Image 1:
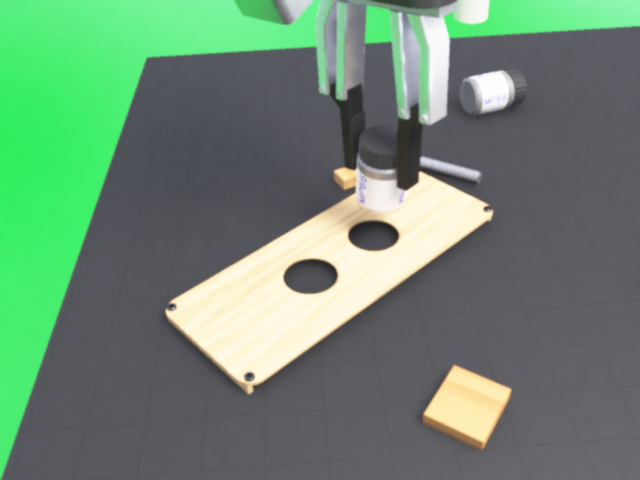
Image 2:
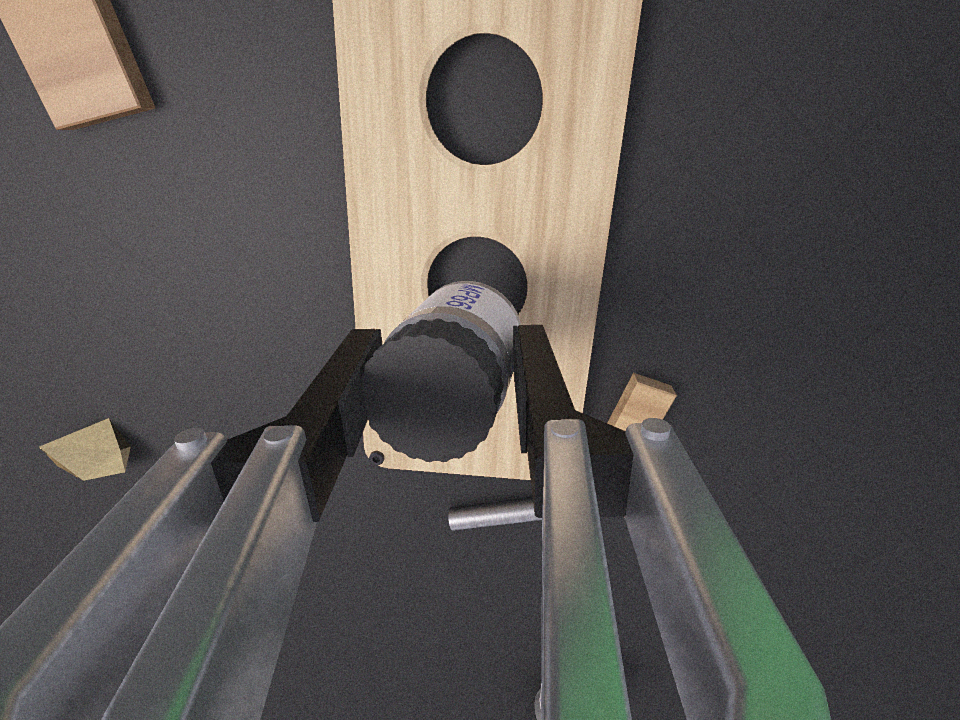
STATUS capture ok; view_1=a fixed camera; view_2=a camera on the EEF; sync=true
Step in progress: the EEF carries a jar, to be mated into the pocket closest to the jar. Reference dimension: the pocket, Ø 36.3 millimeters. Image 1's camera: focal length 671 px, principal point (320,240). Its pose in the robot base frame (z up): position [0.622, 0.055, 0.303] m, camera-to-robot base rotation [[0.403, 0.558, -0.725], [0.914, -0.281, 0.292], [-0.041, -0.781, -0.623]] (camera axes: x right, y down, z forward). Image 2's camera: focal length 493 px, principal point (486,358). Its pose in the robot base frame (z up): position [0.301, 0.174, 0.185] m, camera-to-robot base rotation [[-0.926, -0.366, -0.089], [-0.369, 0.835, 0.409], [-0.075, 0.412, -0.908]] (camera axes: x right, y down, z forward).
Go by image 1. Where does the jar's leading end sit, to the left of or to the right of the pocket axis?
right
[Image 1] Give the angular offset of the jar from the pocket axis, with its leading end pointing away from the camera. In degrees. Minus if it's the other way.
5.4
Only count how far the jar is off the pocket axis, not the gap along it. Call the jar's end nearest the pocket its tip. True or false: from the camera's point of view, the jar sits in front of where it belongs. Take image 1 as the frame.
False
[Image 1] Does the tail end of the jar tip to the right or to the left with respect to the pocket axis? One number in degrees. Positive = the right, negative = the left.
2.4
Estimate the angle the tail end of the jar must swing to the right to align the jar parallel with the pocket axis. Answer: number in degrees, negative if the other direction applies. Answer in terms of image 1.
-2.4
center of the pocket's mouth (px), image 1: (373,233)
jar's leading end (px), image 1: (380,200)
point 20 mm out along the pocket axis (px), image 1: (373,210)
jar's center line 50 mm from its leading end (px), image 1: (384,140)
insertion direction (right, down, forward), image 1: [0.04, 0.78, 0.62]
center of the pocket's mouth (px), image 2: (476,288)
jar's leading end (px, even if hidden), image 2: (470,331)
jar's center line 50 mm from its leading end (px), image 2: (426,401)
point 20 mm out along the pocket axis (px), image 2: (470,306)
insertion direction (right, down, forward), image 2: [0.08, -0.41, 0.91]
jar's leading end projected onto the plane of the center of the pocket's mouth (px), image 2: (477,307)
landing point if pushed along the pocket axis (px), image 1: (379,228)
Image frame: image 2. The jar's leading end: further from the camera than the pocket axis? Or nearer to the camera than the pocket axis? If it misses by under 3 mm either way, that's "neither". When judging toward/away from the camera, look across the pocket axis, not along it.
further
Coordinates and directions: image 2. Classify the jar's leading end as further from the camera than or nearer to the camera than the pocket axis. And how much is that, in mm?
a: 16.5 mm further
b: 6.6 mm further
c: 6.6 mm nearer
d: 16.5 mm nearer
b
